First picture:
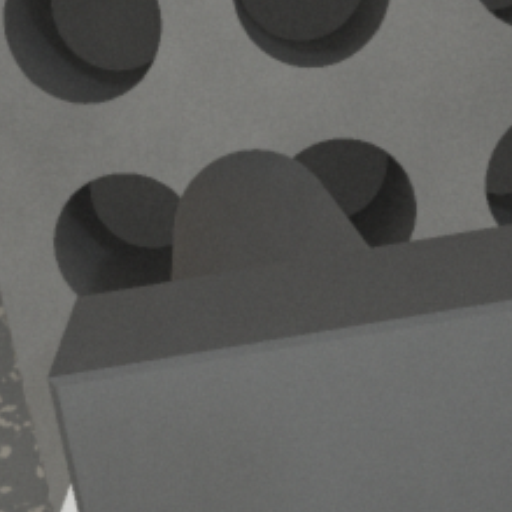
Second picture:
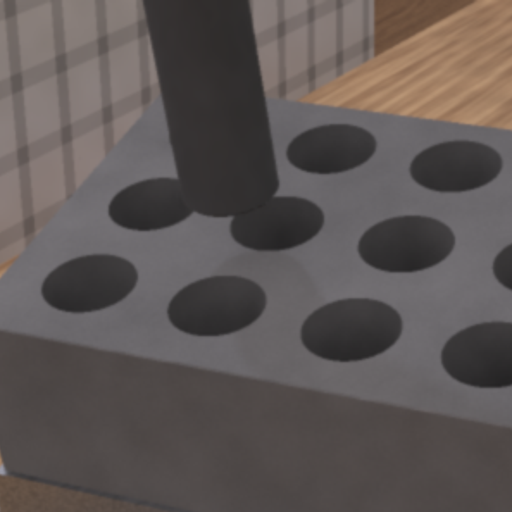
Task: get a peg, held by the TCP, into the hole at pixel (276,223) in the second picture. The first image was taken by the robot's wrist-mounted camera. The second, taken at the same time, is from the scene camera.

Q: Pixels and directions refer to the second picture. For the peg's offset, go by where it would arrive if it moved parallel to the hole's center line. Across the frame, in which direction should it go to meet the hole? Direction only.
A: right
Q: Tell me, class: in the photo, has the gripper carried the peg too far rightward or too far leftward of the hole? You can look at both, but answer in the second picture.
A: It has carried it too far leftward.
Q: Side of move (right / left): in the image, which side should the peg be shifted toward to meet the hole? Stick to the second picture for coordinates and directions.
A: Right
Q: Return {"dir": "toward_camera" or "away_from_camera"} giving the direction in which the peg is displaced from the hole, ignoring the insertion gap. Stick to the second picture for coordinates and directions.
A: {"dir": "toward_camera"}
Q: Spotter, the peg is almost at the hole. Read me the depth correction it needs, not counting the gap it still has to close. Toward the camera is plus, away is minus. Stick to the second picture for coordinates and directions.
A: -11 mm
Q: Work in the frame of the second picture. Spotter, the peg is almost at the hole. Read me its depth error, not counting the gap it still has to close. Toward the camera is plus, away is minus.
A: +11 mm
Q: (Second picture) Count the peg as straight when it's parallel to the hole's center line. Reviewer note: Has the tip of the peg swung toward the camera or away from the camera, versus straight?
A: The tip has swung 5° toward the camera.
